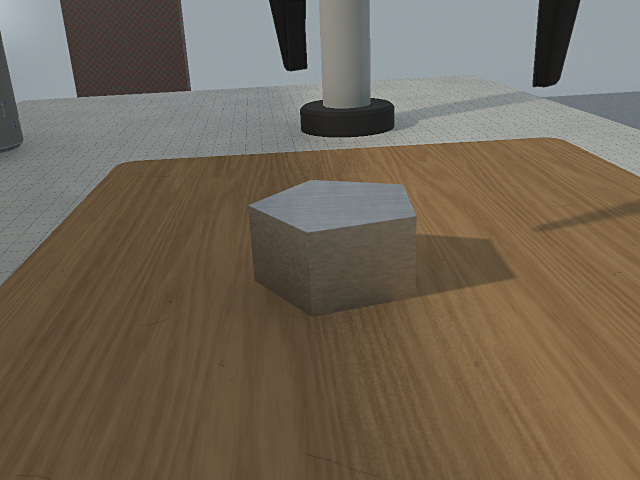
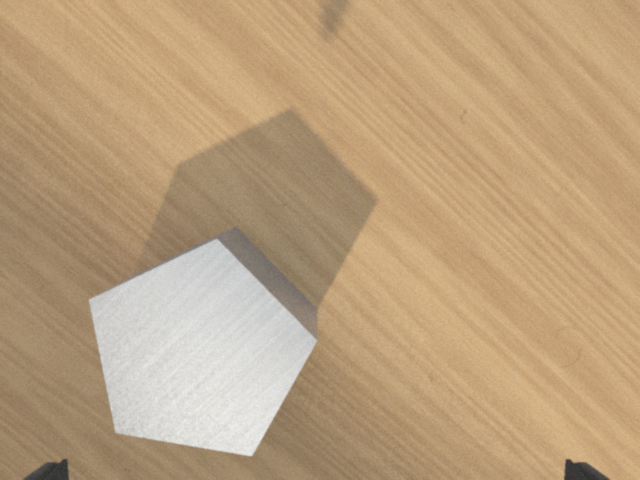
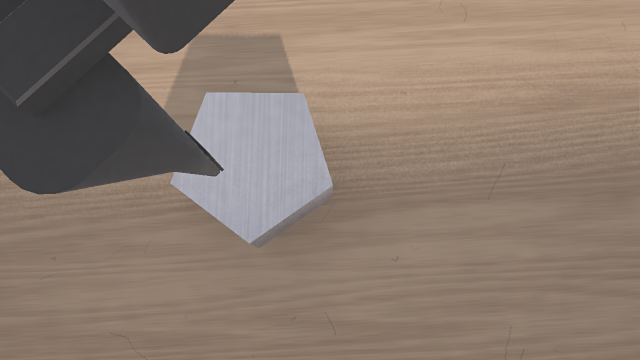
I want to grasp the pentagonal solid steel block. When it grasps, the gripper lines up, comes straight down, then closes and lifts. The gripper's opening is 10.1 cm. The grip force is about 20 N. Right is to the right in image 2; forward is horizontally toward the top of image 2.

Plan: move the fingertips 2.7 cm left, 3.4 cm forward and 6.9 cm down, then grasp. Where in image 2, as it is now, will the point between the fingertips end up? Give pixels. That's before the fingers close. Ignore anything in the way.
(238, 258)

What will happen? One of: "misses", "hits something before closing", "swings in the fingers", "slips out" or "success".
slips out

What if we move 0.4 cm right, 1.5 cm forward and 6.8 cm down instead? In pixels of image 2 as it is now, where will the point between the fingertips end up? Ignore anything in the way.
(330, 312)

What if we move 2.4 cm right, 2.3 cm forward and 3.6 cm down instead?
(404, 317)

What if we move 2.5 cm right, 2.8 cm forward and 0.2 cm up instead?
(445, 352)

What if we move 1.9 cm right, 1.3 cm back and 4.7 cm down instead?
(381, 422)
